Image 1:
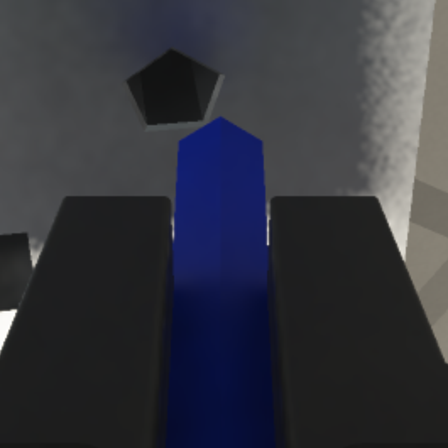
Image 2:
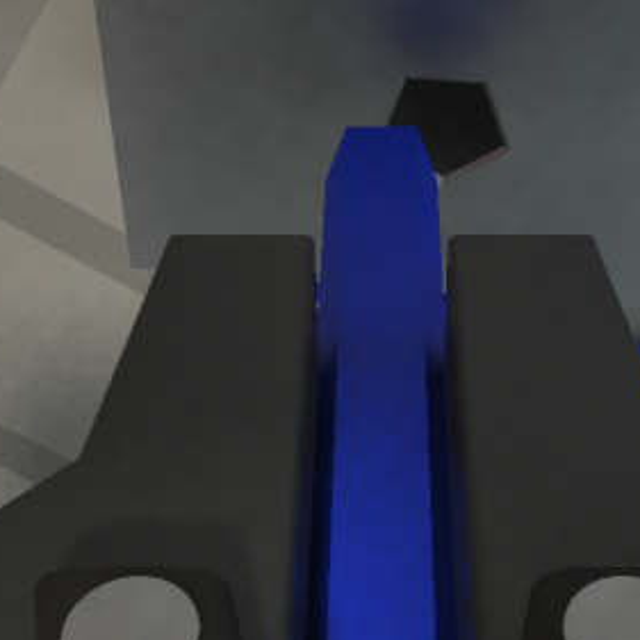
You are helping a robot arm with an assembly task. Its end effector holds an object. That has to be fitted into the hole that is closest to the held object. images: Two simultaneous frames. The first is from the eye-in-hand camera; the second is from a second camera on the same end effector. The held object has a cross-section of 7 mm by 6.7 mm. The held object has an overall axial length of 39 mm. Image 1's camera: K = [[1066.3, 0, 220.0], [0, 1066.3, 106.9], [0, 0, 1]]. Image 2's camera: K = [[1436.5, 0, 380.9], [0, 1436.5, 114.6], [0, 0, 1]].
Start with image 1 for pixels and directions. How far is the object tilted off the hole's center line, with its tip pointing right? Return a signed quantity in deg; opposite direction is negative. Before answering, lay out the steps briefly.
Tip at [220, 149]
20 mm back along its center line: [220, 322]
If it were straight, that would be at [258, 321]
The difference has a component of 37.2 px left
At about 14.55 px/mm, that's 37.2 / 14.55 = 2.6 mm
Its rear end leans asin(2.6 / 20) = 7° that way, so its tip points right
Final answer: 7
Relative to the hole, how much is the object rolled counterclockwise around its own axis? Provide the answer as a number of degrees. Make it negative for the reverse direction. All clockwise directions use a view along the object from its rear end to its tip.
-1
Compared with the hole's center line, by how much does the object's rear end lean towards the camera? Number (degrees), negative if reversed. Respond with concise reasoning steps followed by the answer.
Tip at [220, 149]
20 mm back along its center line: [220, 322]
If it were straight, that would be at [258, 321]
The difference has a component of 4.1 px towards the camera
At about 10.25 px/mm, that's 4.1 / 10.25 = 0.4 mm
Its rear end leans asin(0.4 / 20) = 1° that way, so its tip points away from the camera
Final answer: 1
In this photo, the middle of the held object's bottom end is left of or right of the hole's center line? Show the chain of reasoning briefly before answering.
Tip at [220, 149], hole at [174, 93]
Gap along the axis ≈ 6.6 mm
Pushed straight in, it lands at [210, 105]
Its miss has a component of 33.8 px right
Scale that way ≈ 11.28 px/mm
Offset = 33.8 / 11.28 = 3.0 mm
Final answer: right
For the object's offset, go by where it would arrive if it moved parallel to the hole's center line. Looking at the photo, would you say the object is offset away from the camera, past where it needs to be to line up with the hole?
Yes
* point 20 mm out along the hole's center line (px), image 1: [199, 243]
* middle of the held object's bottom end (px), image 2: [381, 162]
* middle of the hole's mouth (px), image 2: [443, 128]
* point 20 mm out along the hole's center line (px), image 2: [408, 333]
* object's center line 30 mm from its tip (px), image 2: [381, 555]
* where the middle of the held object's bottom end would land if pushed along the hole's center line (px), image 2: [394, 104]
